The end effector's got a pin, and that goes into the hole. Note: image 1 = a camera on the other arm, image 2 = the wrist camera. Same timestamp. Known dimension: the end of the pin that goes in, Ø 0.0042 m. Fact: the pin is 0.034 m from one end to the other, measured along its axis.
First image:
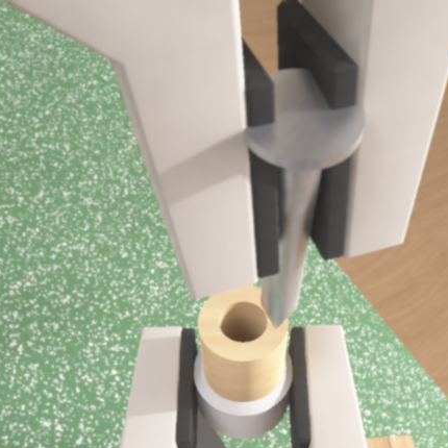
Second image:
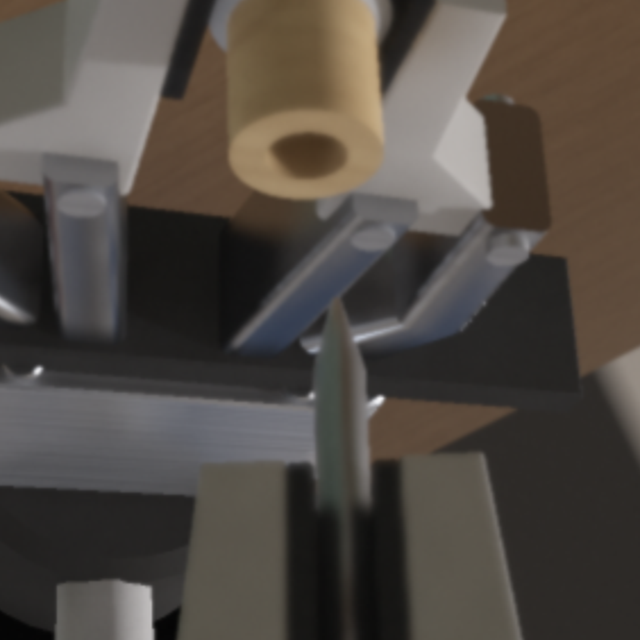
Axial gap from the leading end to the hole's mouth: 9 mm
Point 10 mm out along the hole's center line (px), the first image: (243, 277)
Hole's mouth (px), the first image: (243, 321)
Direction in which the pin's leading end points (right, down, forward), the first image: [-0.06, 0.49, 0.87]
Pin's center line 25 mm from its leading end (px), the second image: (347, 604)
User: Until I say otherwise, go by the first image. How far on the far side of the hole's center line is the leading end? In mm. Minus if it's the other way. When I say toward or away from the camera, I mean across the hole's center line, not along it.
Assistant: -6
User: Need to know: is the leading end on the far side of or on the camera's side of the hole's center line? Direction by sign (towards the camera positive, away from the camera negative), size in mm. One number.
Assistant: 6
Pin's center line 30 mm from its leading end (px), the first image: (297, 148)
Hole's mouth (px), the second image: (306, 156)
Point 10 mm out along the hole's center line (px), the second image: (312, 266)
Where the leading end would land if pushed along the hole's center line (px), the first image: (273, 362)
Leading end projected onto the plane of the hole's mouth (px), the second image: (330, 205)
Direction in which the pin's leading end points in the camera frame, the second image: [-0.05, -0.94, 0.33]
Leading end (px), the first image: (276, 326)
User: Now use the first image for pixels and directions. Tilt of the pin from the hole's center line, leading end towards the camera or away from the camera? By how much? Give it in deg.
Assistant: Away, 5 deg
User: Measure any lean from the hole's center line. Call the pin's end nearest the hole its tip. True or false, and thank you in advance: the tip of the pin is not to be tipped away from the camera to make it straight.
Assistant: True
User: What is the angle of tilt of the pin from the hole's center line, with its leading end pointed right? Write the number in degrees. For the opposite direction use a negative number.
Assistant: -1
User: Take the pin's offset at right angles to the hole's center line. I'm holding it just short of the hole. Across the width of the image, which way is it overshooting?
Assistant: To the right.
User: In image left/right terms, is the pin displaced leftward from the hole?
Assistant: No
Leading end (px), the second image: (336, 299)
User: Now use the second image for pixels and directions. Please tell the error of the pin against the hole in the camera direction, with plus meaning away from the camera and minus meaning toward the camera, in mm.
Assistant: +7 mm
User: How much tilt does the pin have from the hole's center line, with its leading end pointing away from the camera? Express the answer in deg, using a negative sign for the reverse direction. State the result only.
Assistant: -5
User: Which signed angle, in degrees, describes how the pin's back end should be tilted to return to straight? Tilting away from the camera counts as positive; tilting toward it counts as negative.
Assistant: -5°
